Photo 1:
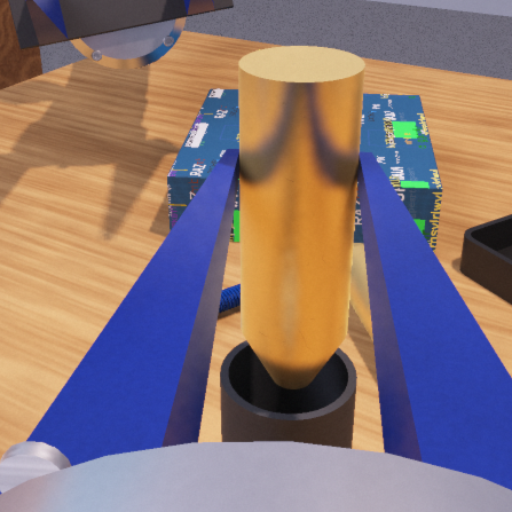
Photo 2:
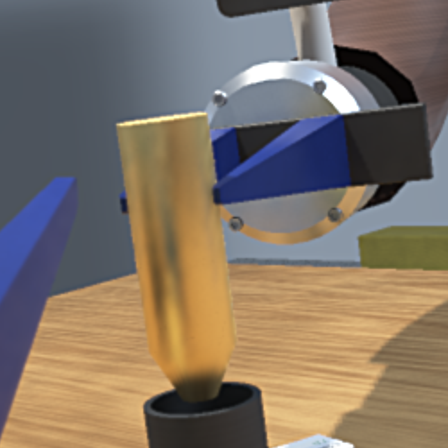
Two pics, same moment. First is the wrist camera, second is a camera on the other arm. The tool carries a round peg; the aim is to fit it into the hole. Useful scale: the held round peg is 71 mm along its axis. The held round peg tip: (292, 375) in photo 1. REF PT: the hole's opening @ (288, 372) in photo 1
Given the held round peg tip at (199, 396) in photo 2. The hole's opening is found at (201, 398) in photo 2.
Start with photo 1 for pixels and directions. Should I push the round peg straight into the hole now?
Yes. It's lined up and straight, so guide it straight in.
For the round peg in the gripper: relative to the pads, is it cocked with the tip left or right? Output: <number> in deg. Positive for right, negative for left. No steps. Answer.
0
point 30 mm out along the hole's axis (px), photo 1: (291, 255)
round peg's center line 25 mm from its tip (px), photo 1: (295, 279)
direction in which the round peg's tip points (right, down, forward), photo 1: [0.01, 0.90, 0.44]
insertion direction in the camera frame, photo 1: [0.01, 0.90, 0.44]
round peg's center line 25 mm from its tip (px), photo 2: (186, 300)
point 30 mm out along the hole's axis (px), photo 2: (186, 282)
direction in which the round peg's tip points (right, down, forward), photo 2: [0.13, 0.98, 0.14]
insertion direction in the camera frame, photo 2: [0.13, 0.98, 0.14]
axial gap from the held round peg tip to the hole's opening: 0.2 mm
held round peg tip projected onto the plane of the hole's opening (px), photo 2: (199, 397)
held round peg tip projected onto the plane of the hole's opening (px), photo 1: (292, 376)
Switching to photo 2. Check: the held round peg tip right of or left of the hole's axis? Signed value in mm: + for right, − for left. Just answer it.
-0.5
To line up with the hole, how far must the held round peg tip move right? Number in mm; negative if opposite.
0.5
